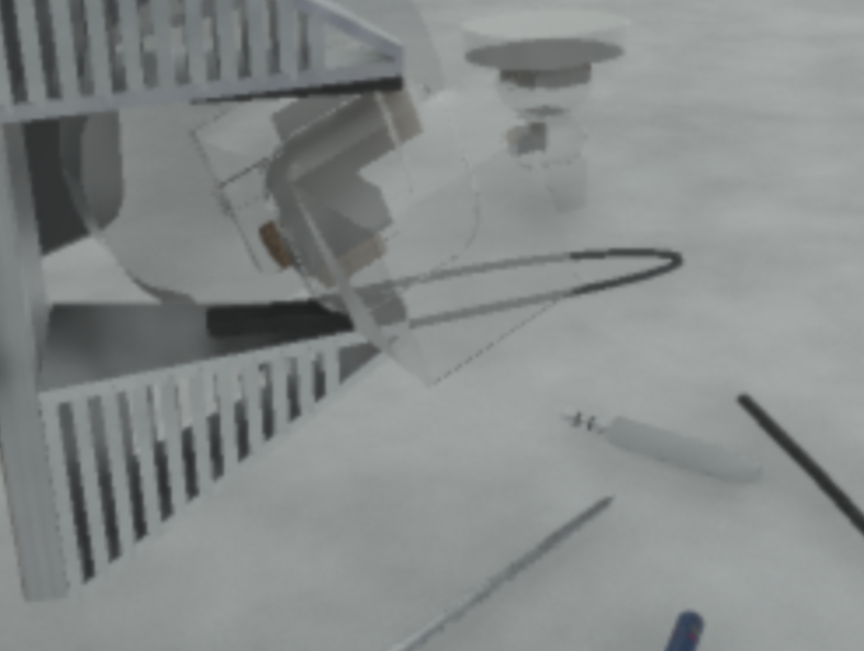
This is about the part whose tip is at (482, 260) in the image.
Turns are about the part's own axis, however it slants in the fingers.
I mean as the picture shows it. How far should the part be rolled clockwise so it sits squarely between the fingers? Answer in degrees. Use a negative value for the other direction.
21
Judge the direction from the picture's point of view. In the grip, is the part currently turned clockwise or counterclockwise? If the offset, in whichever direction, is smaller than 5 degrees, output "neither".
counterclockwise
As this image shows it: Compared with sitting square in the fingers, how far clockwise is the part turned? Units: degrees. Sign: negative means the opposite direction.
-21
